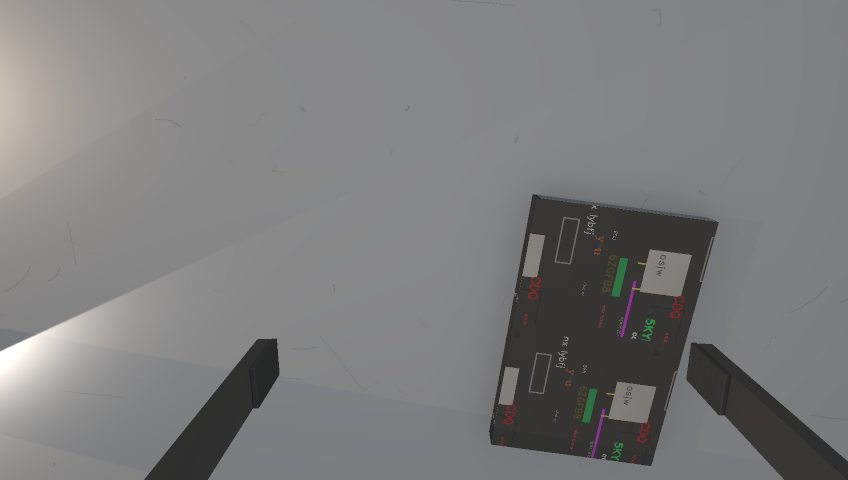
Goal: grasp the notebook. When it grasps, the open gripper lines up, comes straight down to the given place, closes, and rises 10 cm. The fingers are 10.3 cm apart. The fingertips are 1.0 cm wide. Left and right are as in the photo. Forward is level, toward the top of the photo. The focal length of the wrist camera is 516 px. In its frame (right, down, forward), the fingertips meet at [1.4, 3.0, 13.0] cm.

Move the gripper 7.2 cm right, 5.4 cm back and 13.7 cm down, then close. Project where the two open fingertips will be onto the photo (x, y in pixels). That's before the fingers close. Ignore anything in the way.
[497, 332] and [693, 334]

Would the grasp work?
Yes.

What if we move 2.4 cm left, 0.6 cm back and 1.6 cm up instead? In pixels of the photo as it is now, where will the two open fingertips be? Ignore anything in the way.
[156, 410] and [610, 416]

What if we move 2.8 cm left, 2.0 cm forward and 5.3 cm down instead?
[242, 231] and [541, 232]

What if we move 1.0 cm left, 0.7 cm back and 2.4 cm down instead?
[270, 339] and [612, 342]

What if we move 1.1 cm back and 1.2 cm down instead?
[294, 373] and [662, 377]

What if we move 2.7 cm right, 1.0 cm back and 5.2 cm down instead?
[399, 315] and [693, 317]

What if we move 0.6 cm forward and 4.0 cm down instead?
[314, 283] and [632, 285]
